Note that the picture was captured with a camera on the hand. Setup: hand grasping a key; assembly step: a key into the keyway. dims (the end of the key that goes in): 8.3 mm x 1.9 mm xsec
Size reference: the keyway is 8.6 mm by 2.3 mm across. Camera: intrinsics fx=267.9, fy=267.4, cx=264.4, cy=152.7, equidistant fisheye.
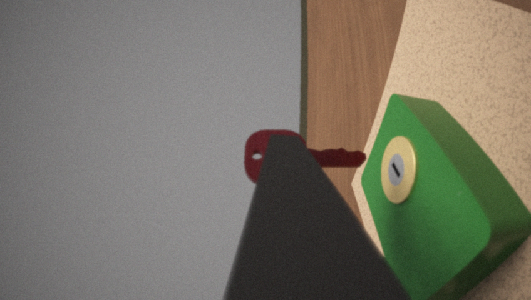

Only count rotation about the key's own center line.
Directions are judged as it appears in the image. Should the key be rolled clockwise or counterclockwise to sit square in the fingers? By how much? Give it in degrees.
counterclockwise, 20°
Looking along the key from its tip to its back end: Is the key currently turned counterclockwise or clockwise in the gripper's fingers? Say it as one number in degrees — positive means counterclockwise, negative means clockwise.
20
